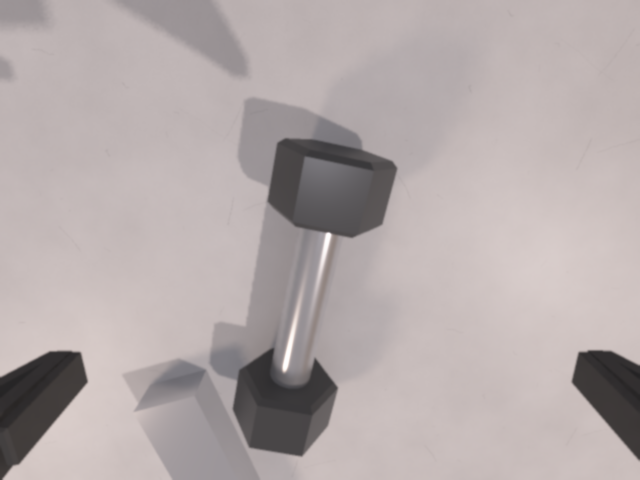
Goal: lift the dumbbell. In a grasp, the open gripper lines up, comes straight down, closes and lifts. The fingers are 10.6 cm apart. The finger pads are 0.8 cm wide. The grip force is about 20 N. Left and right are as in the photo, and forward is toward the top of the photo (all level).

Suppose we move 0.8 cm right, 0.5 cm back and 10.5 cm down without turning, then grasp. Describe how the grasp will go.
It slips out of the fingers as they lift.
